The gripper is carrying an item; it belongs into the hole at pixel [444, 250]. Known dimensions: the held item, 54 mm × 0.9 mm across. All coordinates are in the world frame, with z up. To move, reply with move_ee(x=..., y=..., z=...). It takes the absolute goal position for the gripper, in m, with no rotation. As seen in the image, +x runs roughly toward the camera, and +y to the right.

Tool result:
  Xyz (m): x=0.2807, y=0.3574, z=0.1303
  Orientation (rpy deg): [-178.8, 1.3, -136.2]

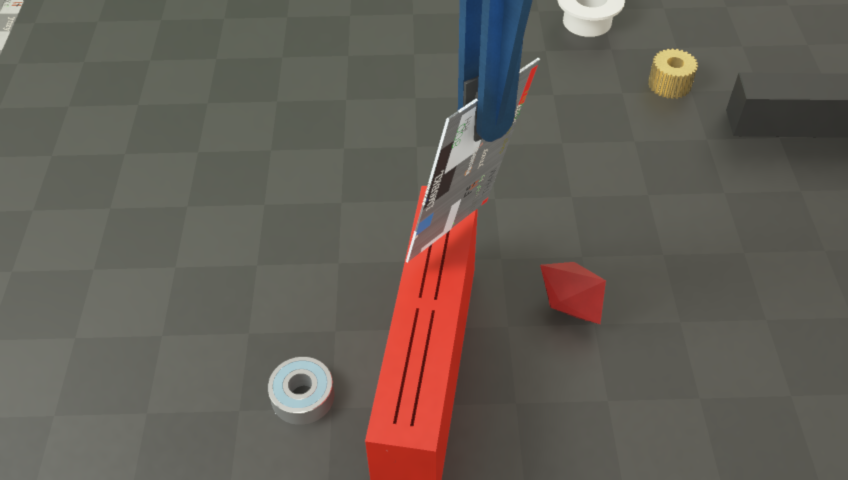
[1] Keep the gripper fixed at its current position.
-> move_ee(x=0.2807, y=0.3574, z=0.1303)
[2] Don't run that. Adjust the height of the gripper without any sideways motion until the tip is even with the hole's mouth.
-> move_ee(x=0.2807, y=0.3574, z=0.1249)
